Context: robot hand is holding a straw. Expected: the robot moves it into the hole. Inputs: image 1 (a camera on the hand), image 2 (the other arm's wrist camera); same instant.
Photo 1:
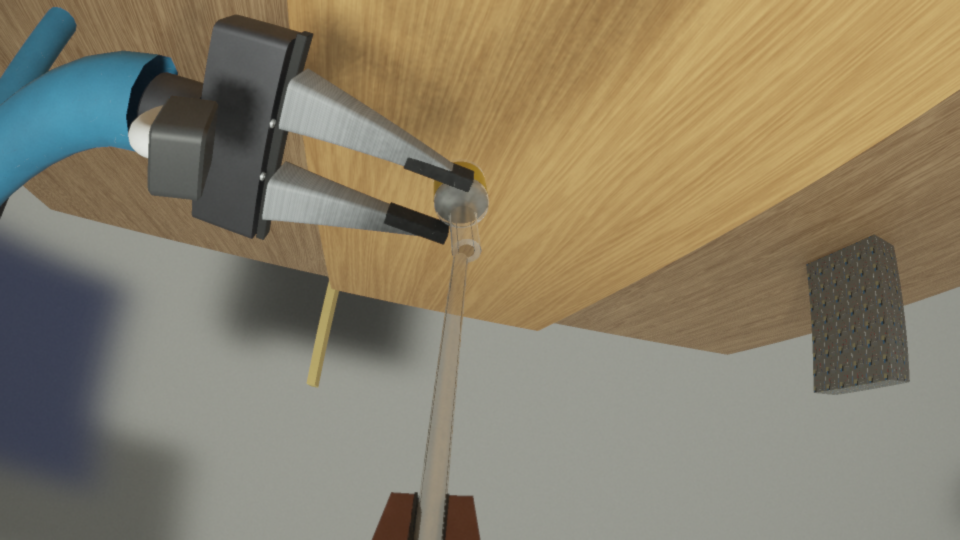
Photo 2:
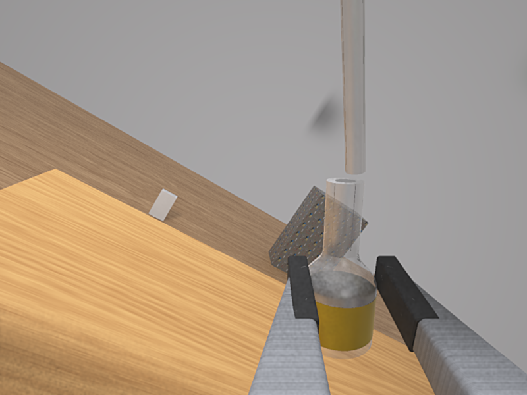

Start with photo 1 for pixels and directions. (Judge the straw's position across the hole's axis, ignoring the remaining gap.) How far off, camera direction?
2 mm too far from the camera.
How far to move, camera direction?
2 mm toward the camera.
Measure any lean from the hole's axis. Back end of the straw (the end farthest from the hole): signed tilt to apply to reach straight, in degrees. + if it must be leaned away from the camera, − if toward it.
11°
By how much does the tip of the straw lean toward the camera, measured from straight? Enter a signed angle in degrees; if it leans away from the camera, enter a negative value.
-11°
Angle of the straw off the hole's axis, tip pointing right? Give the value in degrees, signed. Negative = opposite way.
6
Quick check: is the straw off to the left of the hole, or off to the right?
It's off to the left.
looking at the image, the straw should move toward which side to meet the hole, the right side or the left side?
the right side
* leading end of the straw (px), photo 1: (460, 259)
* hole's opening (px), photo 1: (466, 251)
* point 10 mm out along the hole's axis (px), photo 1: (467, 263)
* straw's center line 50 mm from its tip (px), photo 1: (453, 316)
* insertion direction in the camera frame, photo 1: [-0.09, -0.65, 0.76]
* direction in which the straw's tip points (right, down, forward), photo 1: [0.02, -0.49, 0.87]
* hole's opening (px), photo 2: (345, 180)
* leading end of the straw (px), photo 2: (355, 171)
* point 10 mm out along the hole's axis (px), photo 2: (346, 156)
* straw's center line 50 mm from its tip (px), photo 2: (352, 31)
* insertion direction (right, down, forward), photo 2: [-0.01, 0.97, 0.24]
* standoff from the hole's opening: 4 mm
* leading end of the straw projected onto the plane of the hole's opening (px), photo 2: (354, 181)
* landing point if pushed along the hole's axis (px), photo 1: (460, 254)
